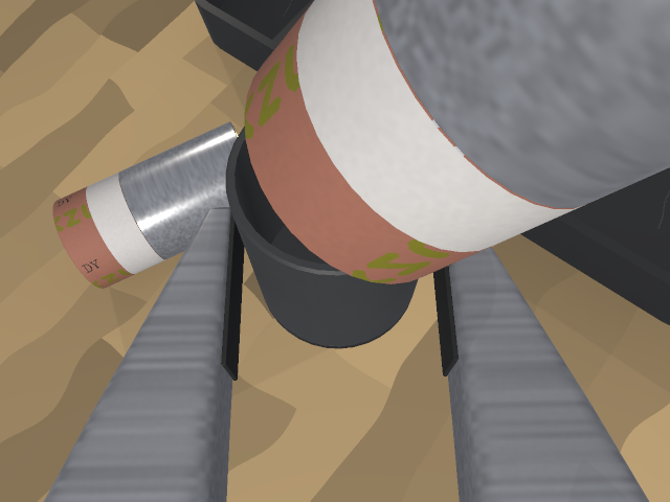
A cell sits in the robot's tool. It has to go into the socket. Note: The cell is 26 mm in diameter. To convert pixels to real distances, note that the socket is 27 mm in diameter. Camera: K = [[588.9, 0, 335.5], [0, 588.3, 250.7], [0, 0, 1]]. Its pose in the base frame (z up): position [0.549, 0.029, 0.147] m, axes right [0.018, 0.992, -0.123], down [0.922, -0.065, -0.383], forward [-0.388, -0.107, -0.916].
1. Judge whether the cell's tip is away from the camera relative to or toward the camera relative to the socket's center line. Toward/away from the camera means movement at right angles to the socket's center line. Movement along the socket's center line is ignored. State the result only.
Toward
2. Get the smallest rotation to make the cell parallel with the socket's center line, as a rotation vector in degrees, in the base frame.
[35, -1, 0]
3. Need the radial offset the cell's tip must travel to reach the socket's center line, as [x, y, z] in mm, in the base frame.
[-9.7, -2.6, 0.2]
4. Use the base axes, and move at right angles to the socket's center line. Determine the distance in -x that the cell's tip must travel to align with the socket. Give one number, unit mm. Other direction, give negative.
9.7
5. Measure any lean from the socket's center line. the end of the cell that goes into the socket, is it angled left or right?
left
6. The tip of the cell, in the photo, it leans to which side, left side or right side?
left
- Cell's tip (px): [362, 159]
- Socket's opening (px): [335, 170]
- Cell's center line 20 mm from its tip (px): [525, 35]
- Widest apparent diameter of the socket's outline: 202 px
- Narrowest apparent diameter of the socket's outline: 173 px
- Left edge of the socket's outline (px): [235, 169]
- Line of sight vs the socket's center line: 31 deg
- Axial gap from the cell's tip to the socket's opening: 18.1 mm
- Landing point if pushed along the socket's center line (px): [358, 236]
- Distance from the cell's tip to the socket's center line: 10.1 mm
